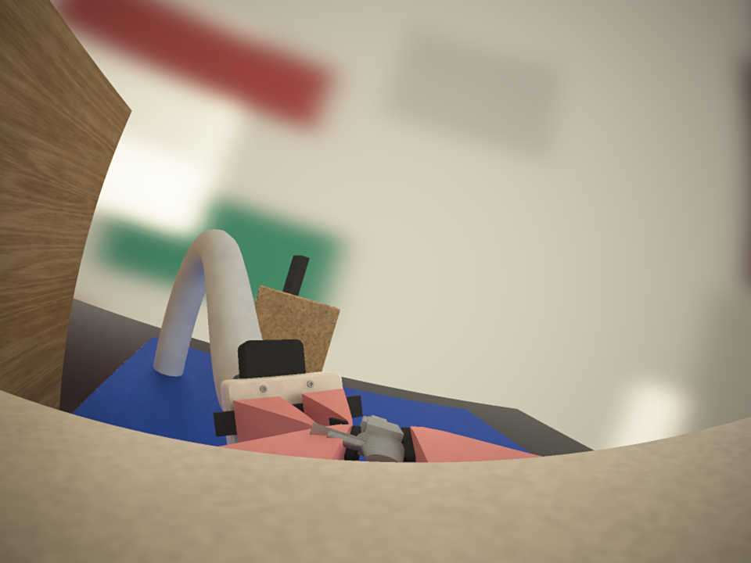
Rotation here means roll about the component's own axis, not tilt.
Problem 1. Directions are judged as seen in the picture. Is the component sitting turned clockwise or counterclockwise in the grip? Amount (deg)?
15 degrees clockwise

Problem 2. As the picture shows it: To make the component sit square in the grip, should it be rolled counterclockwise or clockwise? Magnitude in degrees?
15 degrees counterclockwise

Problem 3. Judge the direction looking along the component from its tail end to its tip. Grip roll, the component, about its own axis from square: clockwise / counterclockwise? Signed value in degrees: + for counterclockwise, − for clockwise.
-15

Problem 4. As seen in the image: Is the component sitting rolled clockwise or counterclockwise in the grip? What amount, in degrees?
15 degrees clockwise
